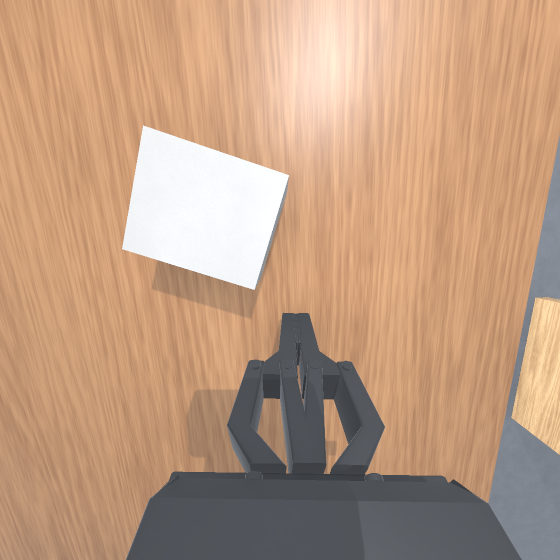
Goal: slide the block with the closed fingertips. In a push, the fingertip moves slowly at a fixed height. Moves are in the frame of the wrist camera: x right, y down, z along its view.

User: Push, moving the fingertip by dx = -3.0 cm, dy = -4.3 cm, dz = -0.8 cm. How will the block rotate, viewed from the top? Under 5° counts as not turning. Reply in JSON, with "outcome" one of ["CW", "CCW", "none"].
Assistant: {"outcome": "none"}

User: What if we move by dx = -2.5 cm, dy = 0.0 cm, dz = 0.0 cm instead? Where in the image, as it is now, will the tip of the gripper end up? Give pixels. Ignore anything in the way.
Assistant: [258, 324]
